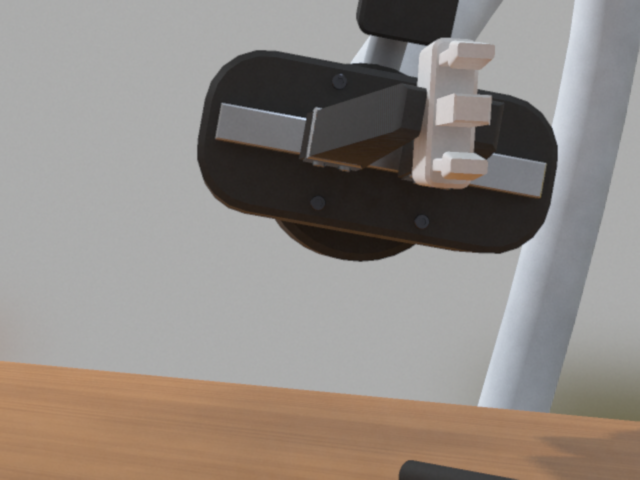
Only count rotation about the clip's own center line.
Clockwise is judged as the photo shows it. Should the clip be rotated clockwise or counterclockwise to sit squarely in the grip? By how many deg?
clockwise, 7°

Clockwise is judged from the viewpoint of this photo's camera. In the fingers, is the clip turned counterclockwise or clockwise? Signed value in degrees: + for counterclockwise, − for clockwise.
7
